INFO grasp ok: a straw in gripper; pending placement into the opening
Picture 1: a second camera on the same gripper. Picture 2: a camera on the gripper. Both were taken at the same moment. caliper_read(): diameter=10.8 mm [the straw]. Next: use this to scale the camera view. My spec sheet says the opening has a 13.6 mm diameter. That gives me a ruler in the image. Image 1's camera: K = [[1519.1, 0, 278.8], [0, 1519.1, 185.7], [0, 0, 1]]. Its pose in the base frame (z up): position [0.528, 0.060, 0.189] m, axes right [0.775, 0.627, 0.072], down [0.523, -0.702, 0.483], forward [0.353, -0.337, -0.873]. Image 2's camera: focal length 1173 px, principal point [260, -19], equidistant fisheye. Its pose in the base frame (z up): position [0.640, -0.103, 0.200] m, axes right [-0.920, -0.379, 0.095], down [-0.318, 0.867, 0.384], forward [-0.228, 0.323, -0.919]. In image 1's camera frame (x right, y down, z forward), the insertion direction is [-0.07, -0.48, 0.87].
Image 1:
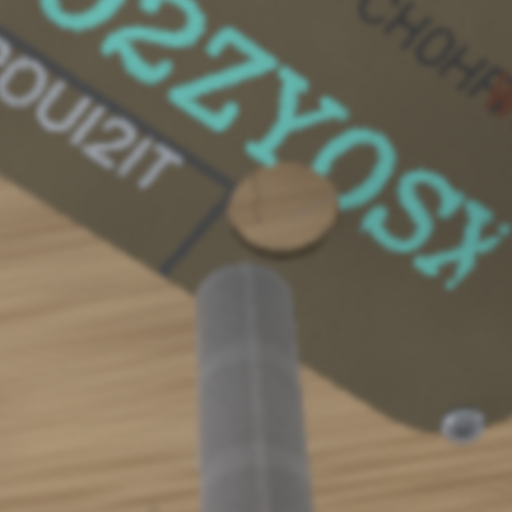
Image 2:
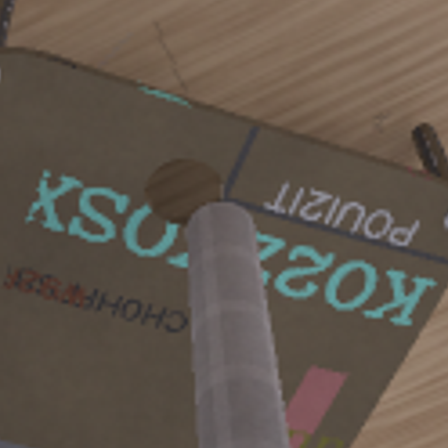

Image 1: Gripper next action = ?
Swing the straw's tail end 5° toward the viewer, pivoting on its tip. Shift the straw 6 mm to the right and 1 mm toward the viewer. Then slide it straight in.
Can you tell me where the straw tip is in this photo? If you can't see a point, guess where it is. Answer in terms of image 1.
[243, 302]
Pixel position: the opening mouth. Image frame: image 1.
[284, 212]
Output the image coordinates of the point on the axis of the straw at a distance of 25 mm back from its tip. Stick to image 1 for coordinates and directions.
[253, 461]
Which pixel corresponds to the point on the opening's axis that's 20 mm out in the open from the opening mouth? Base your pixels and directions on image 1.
[298, 303]
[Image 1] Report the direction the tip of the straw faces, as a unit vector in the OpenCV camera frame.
[-0.06, -0.56, 0.83]
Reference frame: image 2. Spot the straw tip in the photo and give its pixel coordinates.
[220, 231]
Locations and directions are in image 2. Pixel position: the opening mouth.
[184, 192]
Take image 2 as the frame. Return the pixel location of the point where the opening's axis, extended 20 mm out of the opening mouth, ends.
[189, 261]
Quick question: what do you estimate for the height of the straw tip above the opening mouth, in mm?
17 mm
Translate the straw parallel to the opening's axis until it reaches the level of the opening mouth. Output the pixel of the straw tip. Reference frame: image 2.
[214, 175]
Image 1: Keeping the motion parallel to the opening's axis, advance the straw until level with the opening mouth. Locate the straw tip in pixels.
[236, 225]
